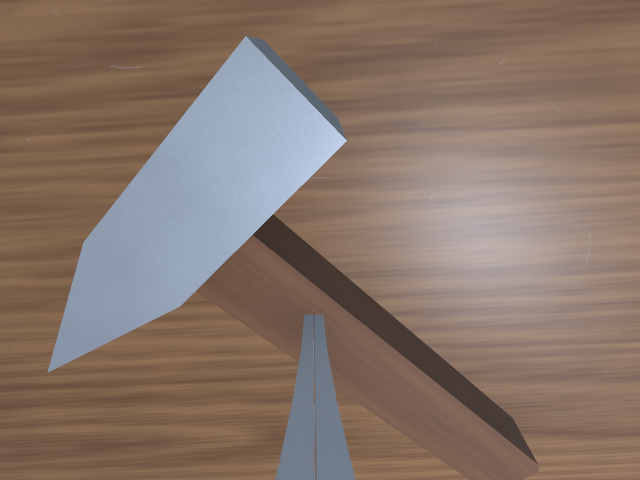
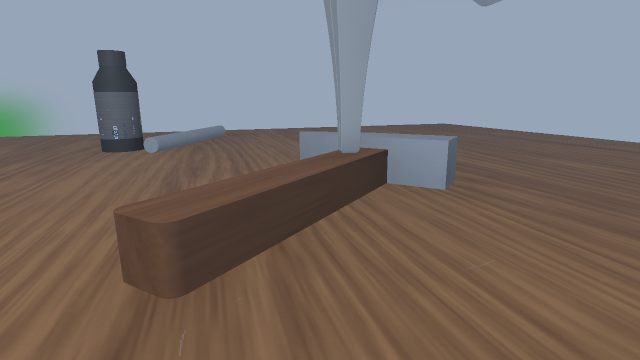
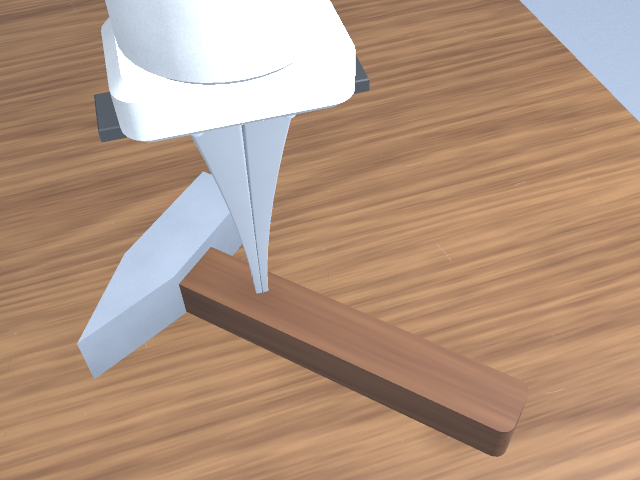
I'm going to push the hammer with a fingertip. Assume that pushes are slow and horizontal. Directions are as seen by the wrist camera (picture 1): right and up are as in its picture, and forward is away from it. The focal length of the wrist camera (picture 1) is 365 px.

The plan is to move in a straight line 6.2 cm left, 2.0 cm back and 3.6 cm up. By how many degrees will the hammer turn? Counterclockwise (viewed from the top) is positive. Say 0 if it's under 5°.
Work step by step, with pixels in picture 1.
The push goes from (313, 325) to (92, 215).
In picture 1, it goes mostly left.
The center of mass is at (214, 226). Projected to the push's height, it's at (206, 241).
The push's line passes below the center of mass.
Pushing left, below the center of mass, turns it clockwise.
Answer: -28
